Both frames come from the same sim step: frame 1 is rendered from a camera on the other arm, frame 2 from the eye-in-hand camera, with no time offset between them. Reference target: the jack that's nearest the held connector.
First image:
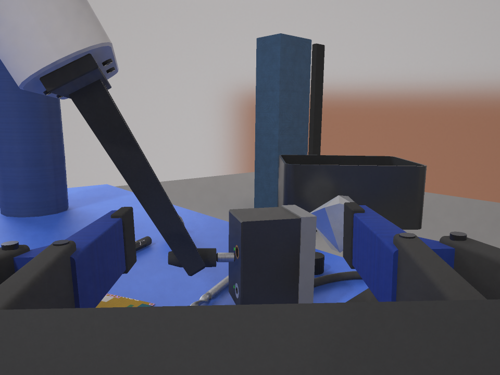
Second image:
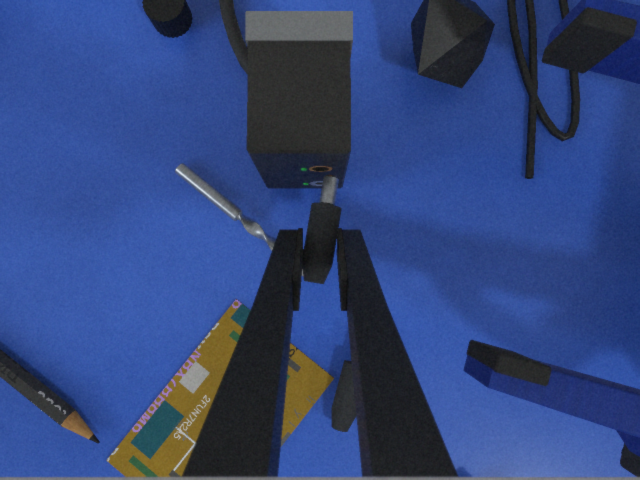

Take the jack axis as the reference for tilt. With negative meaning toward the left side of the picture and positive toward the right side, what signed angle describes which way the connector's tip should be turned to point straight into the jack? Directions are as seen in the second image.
-9°
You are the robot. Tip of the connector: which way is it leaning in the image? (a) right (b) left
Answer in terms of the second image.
a
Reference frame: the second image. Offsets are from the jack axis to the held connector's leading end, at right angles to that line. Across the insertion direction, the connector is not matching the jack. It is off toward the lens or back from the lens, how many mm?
Back from the lens, 1.8 mm.
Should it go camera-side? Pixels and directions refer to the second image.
Yes.
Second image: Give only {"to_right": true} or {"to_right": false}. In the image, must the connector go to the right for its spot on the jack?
{"to_right": false}
